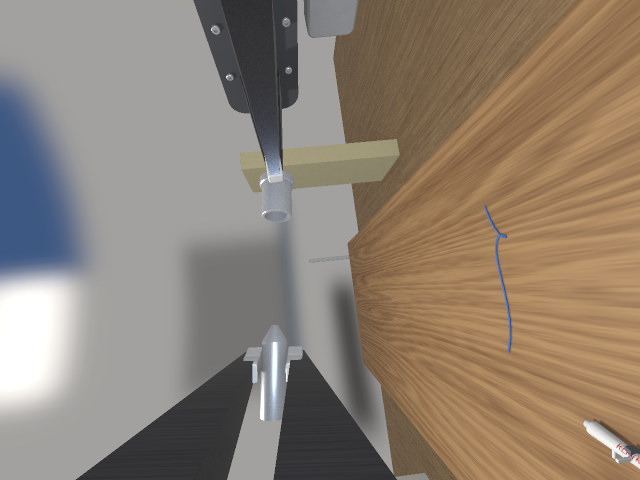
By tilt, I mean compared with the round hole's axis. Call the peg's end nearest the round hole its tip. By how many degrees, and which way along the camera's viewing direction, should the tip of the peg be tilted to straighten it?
3° away from the camera
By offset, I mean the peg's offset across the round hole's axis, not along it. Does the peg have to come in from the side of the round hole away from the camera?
No
